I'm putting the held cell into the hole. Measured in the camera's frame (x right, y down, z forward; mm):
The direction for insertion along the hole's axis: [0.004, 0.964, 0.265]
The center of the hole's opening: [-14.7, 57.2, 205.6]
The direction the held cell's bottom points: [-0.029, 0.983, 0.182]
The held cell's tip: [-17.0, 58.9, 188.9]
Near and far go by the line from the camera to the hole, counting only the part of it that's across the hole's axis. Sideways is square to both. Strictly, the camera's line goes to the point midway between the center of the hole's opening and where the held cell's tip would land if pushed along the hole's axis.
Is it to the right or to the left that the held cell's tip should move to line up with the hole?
Right

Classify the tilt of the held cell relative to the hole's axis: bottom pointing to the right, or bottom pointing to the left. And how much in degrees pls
2° left

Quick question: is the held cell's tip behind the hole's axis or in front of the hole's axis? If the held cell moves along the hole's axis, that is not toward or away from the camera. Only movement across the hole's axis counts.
In front

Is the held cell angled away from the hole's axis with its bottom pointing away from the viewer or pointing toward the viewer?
Toward
